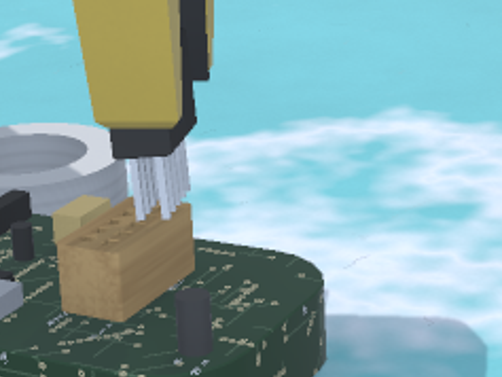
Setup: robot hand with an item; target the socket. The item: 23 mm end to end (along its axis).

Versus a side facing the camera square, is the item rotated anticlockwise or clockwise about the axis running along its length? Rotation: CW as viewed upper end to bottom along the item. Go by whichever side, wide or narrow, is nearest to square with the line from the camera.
clockwise
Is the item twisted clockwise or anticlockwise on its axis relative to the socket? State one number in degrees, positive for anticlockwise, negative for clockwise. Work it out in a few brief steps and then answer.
Across its bottom, its midline runs from (148, 205) to (180, 203)
Matched to the socket, that would run from (150, 204) to (178, 205)
So it's rolled about 19° anticlockwise
Answer: 19
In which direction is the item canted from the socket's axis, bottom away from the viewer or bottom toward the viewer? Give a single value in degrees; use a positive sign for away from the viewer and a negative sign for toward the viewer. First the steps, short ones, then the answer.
Bottom at (164, 204)
10 mm back along its center line: (155, 134)
If it were straight, that would be at (160, 136)
The difference has a component of 2.2 px away from the viewer
At about 2.23 px/mm, that's 2.2 / 2.23 = 1.0 mm
Its upper end leans asin(1.0 / 10) = 6° that way, so its bottom points toward the viewer
Answer: -6
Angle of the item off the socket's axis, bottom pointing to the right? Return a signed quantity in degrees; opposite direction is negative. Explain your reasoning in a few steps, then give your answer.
Bottom at (164, 204)
10 mm back along its center line: (155, 134)
If it were straight, that would be at (160, 136)
The difference has a component of 4.1 px to the left
At about 7.32 px/mm, that's 4.1 / 7.32 = 0.6 mm
Its upper end leans asin(0.6 / 10) = 3° that way, so its bottom points to the right
Answer: 3
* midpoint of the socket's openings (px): (125, 222)
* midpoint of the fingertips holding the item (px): (157, 101)
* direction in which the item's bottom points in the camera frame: [0.13, 0.97, 0.19]
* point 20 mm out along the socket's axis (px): (115, 84)
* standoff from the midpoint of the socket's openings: 2.4 mm
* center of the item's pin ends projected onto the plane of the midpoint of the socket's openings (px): (165, 221)
